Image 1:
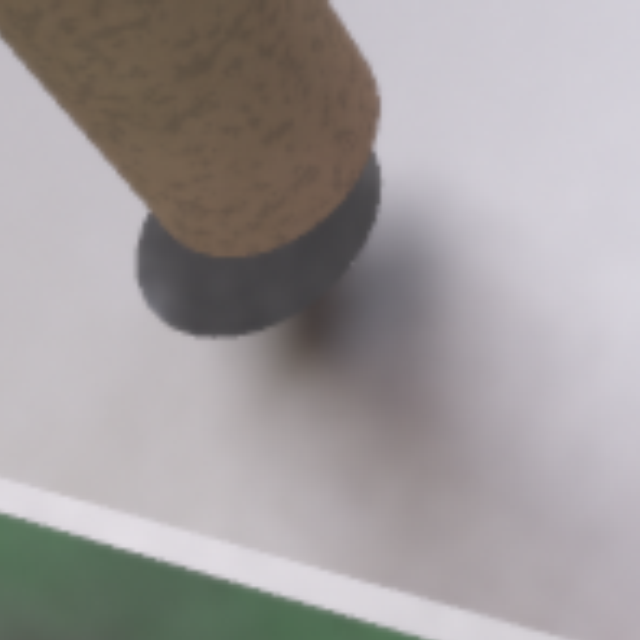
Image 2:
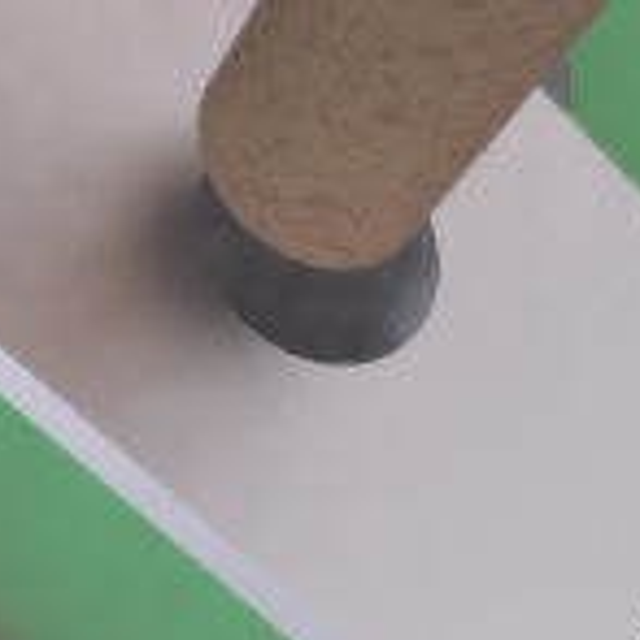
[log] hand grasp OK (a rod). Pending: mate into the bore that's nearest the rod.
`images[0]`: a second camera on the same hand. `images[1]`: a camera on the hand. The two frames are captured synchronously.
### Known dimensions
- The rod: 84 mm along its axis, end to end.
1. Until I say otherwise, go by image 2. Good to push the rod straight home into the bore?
No. Swing the rod's tail end 7° toward the bottom of the picture, pivoting on its tip. Shift the rod 3.5 mm right and 1.3 mm toward the bottom of the picture. Then slide it straight in.
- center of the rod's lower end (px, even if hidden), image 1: (270, 154)
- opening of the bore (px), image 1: (254, 223)
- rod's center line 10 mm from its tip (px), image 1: (210, 74)
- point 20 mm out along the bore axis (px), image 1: (136, 34)
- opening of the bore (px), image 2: (321, 241)
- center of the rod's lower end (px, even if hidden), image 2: (305, 169)
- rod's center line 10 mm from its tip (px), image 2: (363, 89)
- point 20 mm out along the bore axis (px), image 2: (433, 125)
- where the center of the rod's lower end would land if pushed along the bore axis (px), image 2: (269, 210)
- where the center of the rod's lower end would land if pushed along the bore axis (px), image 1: (308, 219)
